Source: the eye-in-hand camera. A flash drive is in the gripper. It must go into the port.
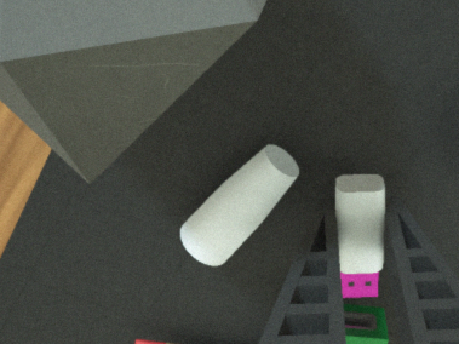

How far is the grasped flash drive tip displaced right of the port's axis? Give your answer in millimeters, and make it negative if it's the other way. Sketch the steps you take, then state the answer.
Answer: Leading end at [358, 292], port at [354, 320]
Gap along the axis ≈ 8.5 mm
Pushed straight in, it lands at [353, 311]
Its miss has a component of 2.8 px left
Scale that way ≈ 3.07 px/mm
Offset = 2.8 / 3.07 = 0.9 mm
Final answer: -0.9
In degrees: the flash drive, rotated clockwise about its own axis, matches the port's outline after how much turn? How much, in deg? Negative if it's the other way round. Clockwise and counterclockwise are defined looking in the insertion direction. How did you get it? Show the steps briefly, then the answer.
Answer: Across its leading end, its midline runs from [340, 293] to [377, 292]
Matched to the port, that would run from [340, 293] to [377, 292]
So it's rolled about 0°
Final answer: 0
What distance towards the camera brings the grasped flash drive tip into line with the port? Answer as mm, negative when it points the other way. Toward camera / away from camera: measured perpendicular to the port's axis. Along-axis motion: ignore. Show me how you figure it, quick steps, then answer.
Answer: Leading end at [358, 292], port at [354, 320]
Gap along the axis ≈ 8.5 mm
Pushed straight in, it lands at [353, 311]
Its miss has a component of 7.9 px farther from the camera
Scale that way ≈ 2.22 px/mm
Offset = 7.9 / 2.22 = 3.6 mm
Final answer: 3.6
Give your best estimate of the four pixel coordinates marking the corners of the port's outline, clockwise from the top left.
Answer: [335, 312], [372, 316], [374, 327], [335, 324]
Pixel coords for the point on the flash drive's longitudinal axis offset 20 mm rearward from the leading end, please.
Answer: [359, 242]
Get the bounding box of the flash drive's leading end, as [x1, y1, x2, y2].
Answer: [339, 287, 378, 298]
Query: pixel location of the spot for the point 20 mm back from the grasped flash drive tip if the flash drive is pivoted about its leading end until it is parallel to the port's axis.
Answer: [371, 245]
